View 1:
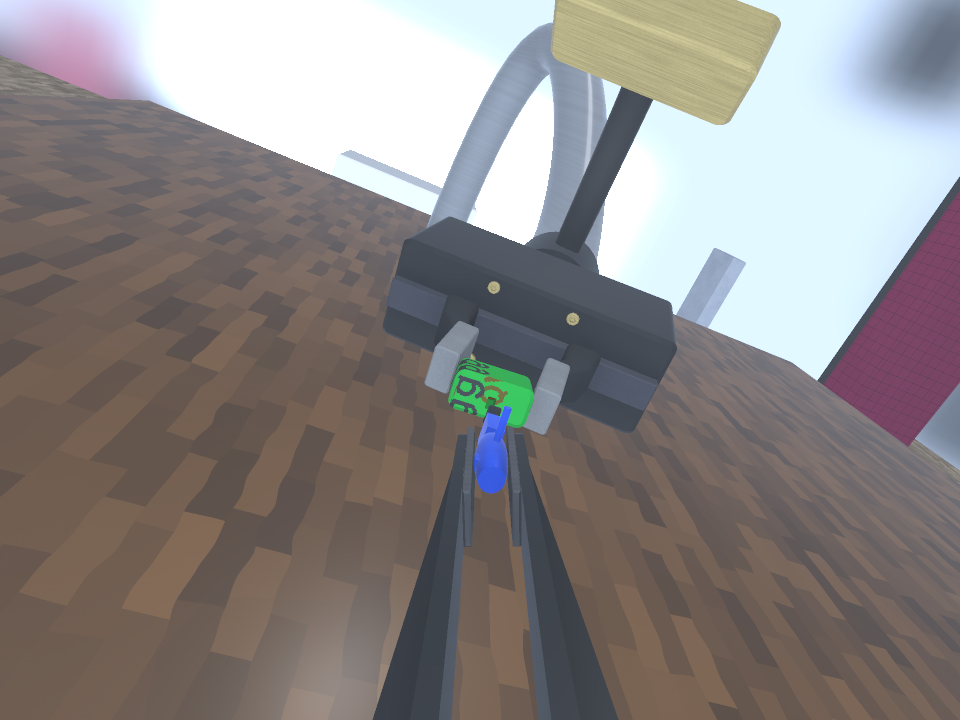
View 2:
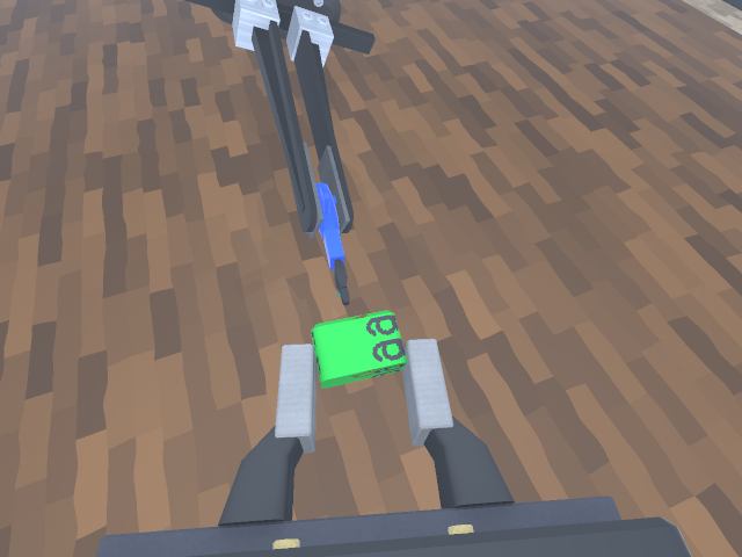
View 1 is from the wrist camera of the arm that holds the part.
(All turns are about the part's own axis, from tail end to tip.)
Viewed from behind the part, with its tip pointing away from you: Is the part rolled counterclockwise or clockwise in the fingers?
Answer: Clockwise
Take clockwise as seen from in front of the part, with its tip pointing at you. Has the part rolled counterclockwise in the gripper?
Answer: Yes
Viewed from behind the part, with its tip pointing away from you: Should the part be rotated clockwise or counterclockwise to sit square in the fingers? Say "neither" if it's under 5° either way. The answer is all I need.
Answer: Counterclockwise
